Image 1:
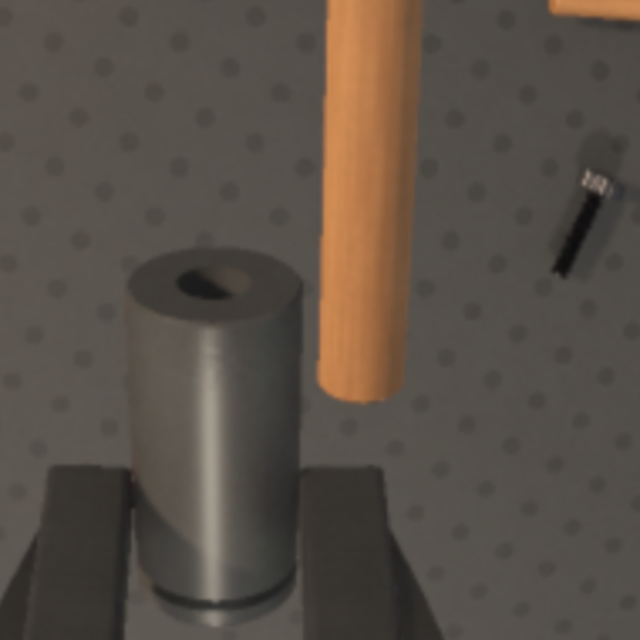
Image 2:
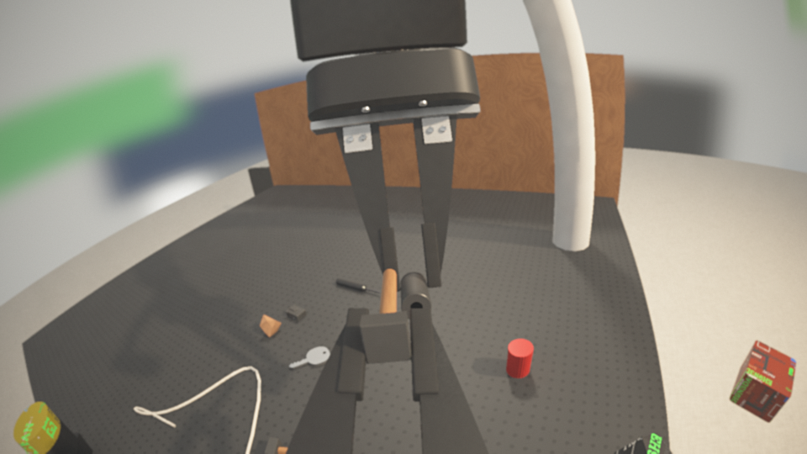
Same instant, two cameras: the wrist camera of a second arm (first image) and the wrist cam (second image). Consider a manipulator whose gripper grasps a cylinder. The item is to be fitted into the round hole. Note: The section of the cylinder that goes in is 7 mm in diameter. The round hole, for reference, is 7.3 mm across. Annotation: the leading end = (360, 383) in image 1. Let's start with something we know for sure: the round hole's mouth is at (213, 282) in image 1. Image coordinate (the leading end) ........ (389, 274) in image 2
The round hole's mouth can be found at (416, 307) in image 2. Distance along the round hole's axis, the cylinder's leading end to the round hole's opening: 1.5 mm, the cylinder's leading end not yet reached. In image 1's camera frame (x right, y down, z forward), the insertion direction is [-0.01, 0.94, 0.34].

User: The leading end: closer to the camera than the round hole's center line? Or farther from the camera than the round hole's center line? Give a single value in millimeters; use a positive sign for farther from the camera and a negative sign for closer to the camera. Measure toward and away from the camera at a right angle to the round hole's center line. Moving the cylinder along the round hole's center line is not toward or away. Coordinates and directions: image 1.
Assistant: -22
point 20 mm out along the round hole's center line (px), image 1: (212, 85)
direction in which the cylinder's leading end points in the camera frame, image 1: [-0.01, 0.94, 0.34]
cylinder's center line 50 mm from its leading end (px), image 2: (387, 318)
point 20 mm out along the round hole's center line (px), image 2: (418, 324)
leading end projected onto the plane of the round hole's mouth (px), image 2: (389, 273)
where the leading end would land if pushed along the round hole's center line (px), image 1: (360, 399)
